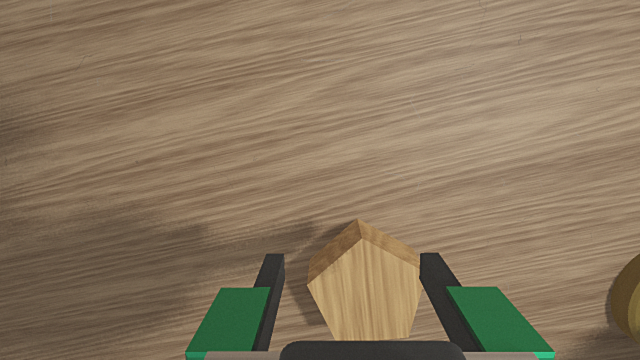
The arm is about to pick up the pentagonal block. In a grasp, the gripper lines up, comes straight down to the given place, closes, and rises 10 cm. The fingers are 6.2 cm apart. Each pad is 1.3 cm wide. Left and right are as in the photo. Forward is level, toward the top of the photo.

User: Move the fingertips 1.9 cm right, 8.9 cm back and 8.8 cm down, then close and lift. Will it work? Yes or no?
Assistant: Yes

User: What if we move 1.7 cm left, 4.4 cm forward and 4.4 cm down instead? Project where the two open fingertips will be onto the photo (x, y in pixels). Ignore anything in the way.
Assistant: [261, 156] and [374, 155]

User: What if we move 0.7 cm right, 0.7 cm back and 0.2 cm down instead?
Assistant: [299, 278] and [431, 278]

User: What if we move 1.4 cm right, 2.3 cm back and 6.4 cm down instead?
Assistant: [318, 254] and [415, 253]

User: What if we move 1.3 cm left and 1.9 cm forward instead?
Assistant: [254, 226] and [392, 225]
